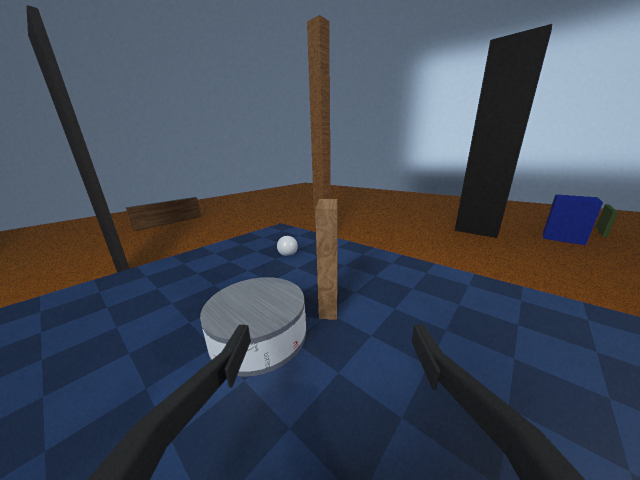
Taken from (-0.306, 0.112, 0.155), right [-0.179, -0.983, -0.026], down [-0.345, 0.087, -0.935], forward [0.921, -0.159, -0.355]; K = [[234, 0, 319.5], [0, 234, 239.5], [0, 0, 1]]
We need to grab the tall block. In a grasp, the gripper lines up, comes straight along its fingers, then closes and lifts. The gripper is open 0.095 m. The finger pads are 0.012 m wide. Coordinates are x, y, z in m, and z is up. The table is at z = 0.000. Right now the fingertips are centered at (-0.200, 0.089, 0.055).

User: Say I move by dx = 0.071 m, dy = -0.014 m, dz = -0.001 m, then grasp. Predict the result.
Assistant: The fingers miss it, and close on air.

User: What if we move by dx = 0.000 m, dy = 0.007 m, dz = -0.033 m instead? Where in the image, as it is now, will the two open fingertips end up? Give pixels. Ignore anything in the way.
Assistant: (245, 375) and (396, 376)

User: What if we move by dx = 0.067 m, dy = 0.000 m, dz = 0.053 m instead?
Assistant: (249, 217) and (372, 215)

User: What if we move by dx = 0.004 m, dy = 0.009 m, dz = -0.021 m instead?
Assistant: (240, 356) and (391, 357)

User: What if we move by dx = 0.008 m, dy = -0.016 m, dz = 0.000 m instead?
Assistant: (276, 320) and (428, 320)
